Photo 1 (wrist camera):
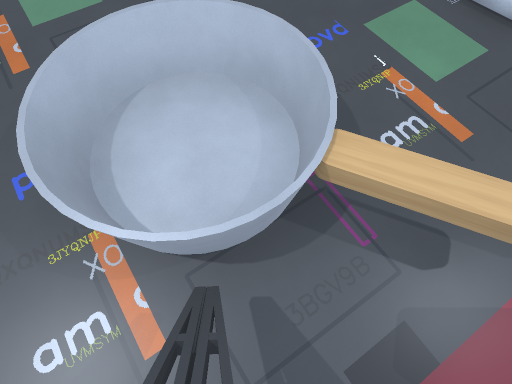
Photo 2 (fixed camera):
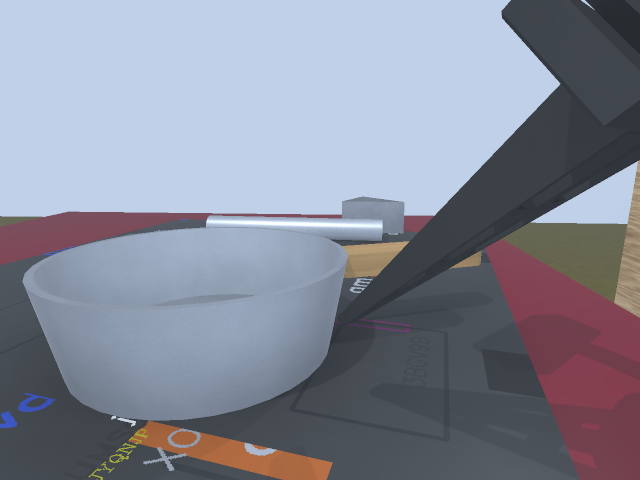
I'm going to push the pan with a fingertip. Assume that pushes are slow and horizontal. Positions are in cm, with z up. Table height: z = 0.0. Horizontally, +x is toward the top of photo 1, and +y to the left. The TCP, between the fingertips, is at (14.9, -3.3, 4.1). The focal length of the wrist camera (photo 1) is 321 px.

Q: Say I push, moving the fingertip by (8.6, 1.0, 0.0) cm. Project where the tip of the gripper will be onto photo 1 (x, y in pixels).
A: (199, 121)

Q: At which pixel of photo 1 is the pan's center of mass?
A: (201, 135)

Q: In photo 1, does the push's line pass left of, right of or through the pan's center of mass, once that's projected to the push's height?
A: Through it

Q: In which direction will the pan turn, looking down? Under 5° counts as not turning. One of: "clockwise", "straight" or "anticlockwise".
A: straight

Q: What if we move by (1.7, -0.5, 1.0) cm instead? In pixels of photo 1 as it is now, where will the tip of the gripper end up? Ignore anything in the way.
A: (218, 240)

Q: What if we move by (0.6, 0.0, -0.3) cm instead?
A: (209, 276)
